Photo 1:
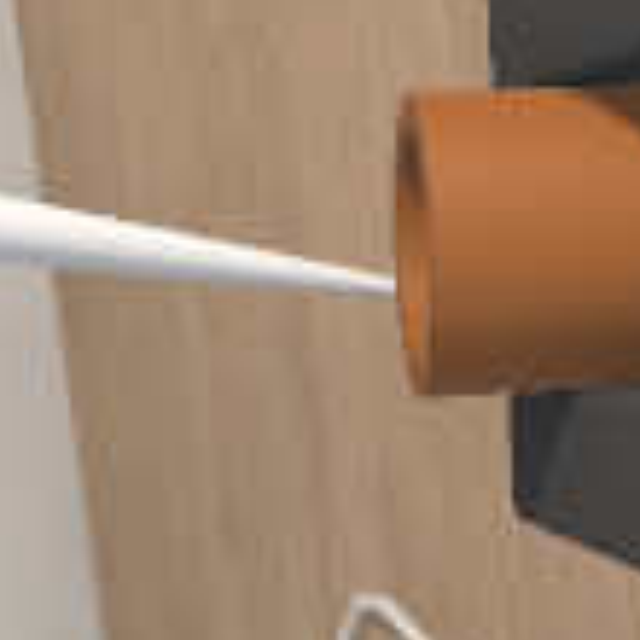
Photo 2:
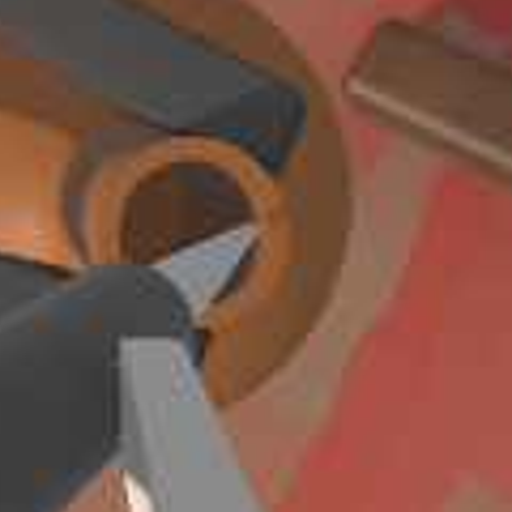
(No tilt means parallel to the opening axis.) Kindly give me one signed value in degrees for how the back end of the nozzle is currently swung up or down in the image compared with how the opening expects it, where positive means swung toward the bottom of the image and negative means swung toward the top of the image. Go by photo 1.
-11°
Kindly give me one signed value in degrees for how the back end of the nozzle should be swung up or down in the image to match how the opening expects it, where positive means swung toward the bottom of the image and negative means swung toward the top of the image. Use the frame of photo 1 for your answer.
+11°
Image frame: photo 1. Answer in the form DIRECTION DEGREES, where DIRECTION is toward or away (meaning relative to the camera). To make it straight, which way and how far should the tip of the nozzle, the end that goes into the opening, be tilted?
toward 15
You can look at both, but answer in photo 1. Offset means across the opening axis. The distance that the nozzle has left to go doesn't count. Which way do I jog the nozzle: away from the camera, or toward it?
toward
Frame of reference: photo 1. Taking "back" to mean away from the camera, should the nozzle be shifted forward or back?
forward
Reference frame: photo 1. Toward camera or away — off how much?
4.5 mm away from the camera.
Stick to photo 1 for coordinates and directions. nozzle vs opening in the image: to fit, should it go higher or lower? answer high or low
high
